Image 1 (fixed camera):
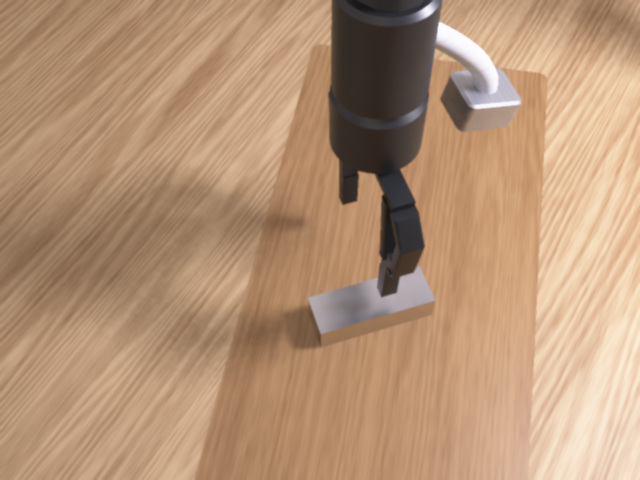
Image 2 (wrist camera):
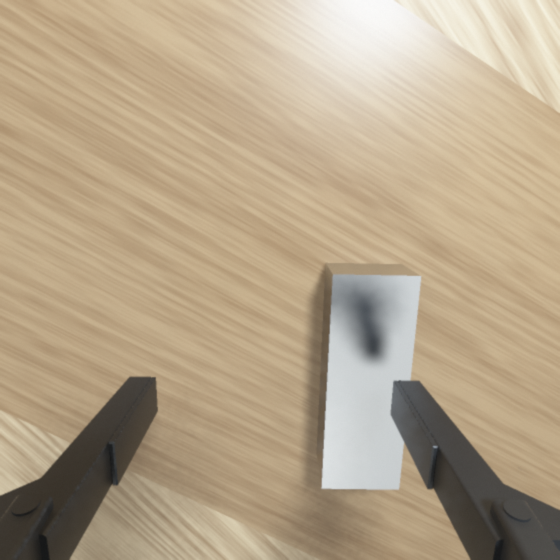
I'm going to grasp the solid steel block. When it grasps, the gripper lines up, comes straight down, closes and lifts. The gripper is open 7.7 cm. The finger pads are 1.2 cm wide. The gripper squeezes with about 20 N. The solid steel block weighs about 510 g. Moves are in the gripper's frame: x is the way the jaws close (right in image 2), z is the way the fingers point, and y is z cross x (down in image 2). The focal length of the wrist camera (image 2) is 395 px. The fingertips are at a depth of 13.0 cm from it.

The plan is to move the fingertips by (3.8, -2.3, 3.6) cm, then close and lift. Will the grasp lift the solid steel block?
Yes

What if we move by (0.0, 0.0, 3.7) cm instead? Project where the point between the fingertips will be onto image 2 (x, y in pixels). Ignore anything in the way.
(275, 350)

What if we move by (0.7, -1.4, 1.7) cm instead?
(294, 336)

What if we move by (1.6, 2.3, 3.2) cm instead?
(311, 406)

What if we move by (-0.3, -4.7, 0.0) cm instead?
(268, 255)

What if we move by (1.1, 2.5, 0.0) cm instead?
(306, 463)

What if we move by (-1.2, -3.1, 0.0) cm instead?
(238, 304)

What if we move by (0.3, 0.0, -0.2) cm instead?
(284, 398)
